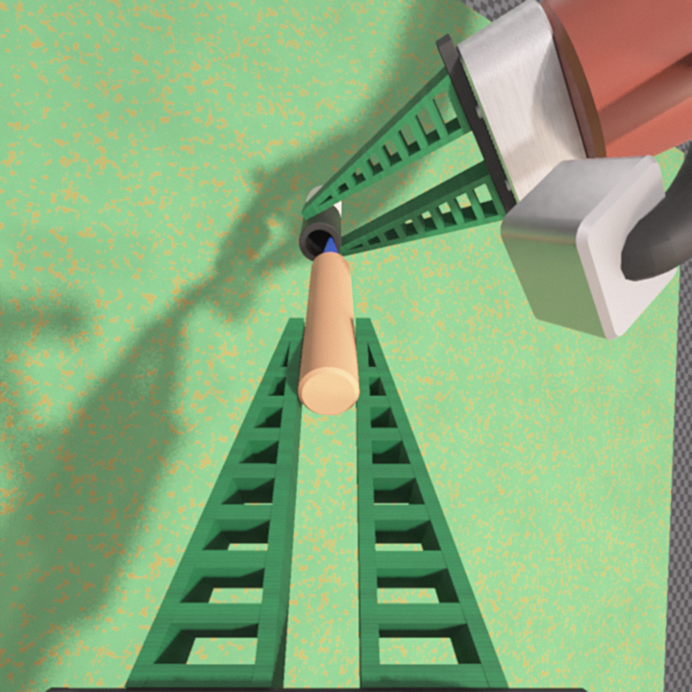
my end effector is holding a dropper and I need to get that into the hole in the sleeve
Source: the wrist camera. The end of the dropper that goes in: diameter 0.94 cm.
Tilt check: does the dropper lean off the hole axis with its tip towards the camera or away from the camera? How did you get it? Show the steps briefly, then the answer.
Tip at (330, 240)
50 mm back along its center line: (330, 288)
If it were straight, that would be at (328, 293)
The difference has a component of 5.0 px towards the camera
At about 2.54 px/mm, that's 5.0 / 2.54 = 2.0 mm
Its tail end leans asin(2.0 / 50) = 2° that way, so its tip points away from the camera
Answer: Away
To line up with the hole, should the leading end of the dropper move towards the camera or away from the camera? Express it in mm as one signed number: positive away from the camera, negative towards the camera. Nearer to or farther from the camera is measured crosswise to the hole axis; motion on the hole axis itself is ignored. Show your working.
Tip at (330, 240), hole at (320, 243)
Gap along the axis ≈ 18.7 mm
Pushed straight in, it lands at (331, 225)
Its miss has a component of 19.3 px towards the camera
Scale that way ≈ 2.0 px/mm
Offset = 19.3 / 2.0 = 9.6 mm
Answer: 9.6
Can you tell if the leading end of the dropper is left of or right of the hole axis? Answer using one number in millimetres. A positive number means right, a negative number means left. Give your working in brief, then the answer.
Tip at (330, 240), hole at (320, 243)
Gap along the axis ≈ 18.7 mm
Pushed straight in, it lands at (331, 225)
Its miss has a component of 10.1 px right
Scale that way ≈ 2.09 px/mm
Offset = 10.1 / 2.09 = 4.8 mm
Answer: 4.8
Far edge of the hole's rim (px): (319, 257)
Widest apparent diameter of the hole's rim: 30 px
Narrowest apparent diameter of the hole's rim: 28 px
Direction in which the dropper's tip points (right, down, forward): [-0.02, -0.53, 0.85]
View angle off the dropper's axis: 19°
